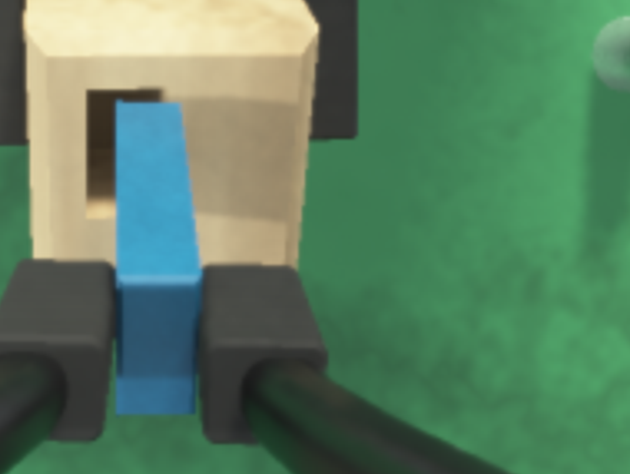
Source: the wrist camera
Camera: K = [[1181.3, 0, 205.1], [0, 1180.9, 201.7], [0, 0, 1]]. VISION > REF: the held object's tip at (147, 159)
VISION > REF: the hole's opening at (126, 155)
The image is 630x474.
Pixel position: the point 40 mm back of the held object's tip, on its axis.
(157, 349)

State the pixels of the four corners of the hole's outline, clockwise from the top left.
(85, 89), (167, 88), (163, 216), (86, 218)

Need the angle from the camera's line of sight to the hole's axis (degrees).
27°

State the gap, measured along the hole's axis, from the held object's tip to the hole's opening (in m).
0.003 m

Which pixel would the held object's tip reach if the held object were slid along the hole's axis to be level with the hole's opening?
(145, 149)

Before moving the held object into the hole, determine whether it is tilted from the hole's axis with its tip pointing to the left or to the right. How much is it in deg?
Right, 3°

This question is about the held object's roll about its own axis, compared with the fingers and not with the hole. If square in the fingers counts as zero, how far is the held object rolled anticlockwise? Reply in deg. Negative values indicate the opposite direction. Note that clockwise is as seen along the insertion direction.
0

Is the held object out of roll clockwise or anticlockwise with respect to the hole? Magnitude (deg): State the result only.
0°

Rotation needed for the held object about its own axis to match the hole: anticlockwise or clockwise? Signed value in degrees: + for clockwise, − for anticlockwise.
0

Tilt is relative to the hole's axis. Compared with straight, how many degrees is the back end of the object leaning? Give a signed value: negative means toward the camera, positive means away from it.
-2°

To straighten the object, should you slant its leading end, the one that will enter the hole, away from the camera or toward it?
toward
